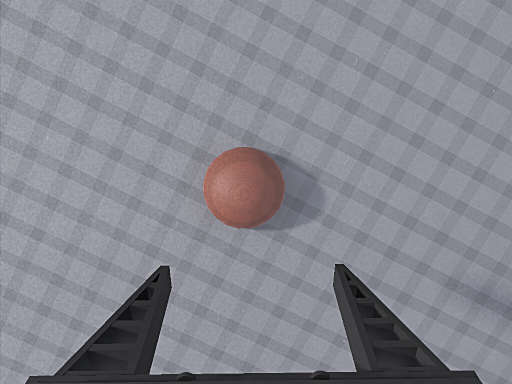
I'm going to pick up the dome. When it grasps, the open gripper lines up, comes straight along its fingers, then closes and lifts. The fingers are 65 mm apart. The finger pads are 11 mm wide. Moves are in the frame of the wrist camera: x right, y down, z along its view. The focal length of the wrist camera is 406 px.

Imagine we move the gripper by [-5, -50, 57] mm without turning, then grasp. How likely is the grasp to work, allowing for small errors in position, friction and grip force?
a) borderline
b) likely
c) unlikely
c
